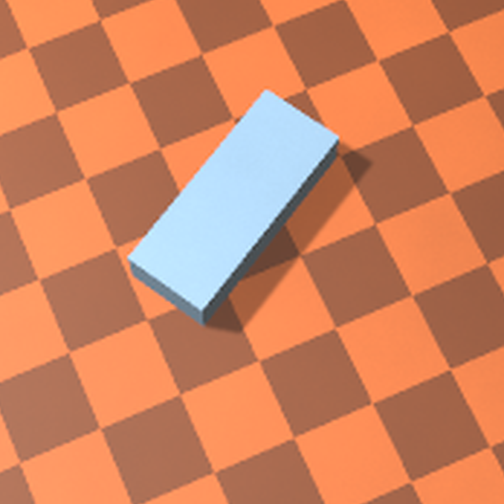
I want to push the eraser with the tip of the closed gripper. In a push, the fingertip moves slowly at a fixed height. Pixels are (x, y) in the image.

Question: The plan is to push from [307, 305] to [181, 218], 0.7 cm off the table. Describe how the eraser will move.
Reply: It slides, and turns clockwise by about 40° (seen from above).
